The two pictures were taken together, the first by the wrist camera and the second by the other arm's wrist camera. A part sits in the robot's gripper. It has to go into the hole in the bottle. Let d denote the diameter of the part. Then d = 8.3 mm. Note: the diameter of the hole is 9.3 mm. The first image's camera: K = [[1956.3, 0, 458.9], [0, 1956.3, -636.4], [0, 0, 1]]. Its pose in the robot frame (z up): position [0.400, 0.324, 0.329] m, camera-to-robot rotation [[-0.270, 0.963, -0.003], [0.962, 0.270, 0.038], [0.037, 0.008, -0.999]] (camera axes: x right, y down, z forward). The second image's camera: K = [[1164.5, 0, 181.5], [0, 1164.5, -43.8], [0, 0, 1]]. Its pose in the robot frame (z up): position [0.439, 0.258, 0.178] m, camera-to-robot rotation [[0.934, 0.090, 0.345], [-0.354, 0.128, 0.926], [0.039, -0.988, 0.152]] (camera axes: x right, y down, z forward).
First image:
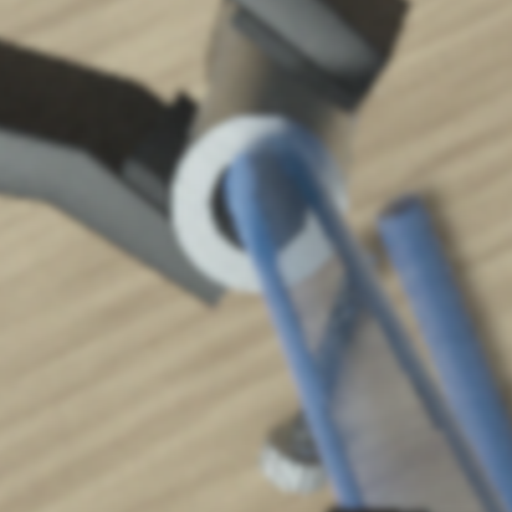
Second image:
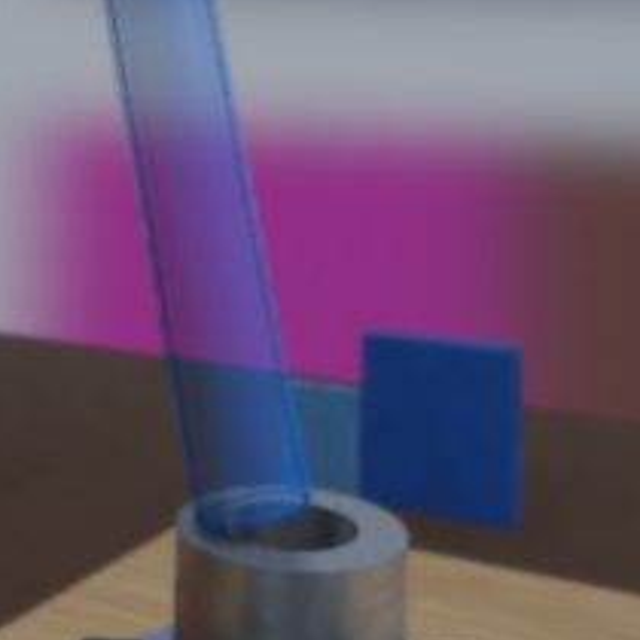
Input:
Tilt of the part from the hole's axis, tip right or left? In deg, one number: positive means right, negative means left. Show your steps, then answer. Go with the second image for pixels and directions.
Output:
Tip at (252, 509)
30 mm back along its center line: (173, 78)
If it were straight, that would be at (264, 68)
The difference has a component of 92.5 px left
At about 13.77 px/mm, that's 92.5 / 13.77 = 6.7 mm
Its tail end leans asin(6.7 / 30) = 13° that way, so its tip points right
Answer: 13
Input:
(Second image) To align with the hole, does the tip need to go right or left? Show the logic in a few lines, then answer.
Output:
Tip at (252, 509), hole at (291, 525)
Gap along the axis ≈ 1.1 mm
Pushed straight in, it lands at (252, 526)
Its miss has a component of 38.6 px left
Scale that way ≈ 14.67 px/mm
Offset = 38.6 / 14.67 = 2.6 mm
Answer: Right
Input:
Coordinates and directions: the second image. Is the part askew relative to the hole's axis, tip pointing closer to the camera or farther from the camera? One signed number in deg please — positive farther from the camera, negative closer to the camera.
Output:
-4
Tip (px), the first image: (272, 181)
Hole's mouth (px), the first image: (259, 203)
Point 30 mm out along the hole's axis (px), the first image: (223, 367)
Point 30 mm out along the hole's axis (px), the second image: (300, 85)
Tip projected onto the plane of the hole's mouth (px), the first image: (273, 176)
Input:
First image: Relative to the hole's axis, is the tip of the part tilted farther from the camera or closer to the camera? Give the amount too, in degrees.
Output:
Farther, 9°
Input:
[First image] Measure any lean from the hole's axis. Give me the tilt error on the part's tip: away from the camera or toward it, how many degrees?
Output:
Away from the camera, 9°
